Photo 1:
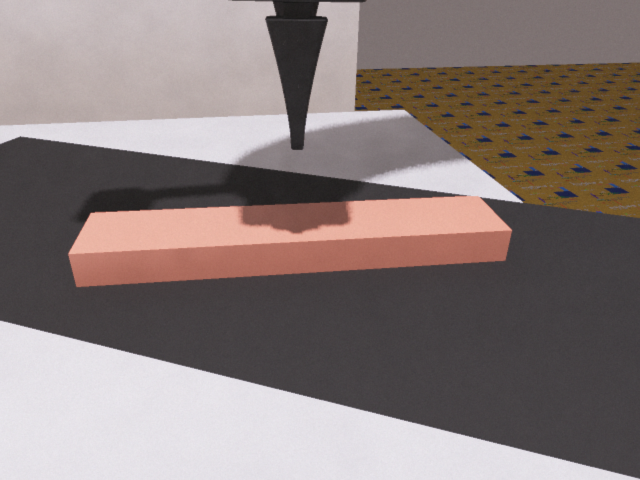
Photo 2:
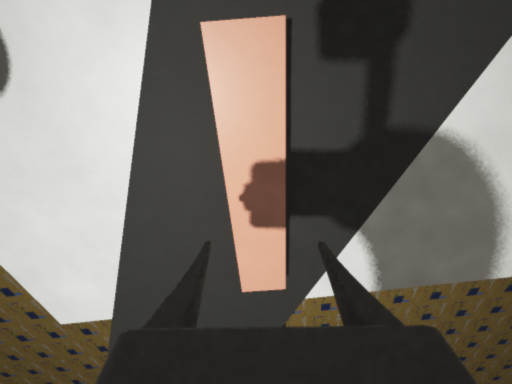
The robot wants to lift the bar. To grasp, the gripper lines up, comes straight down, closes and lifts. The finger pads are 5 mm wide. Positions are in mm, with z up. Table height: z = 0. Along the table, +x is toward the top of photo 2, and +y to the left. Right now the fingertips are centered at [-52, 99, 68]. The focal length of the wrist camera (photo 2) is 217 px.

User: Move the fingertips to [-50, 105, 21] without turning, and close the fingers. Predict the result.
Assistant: The fingers miss it, and close on air.

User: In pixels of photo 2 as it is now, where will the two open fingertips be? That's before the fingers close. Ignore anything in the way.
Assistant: [212, 197] and [293, 197]

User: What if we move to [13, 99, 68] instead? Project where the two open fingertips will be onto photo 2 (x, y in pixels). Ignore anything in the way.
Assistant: [195, 126] and [339, 129]

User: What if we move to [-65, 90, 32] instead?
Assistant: [231, 223] and [314, 223]

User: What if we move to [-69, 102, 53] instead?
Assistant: [212, 247] and [304, 247]

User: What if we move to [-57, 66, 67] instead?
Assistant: [268, 248] and [371, 248]
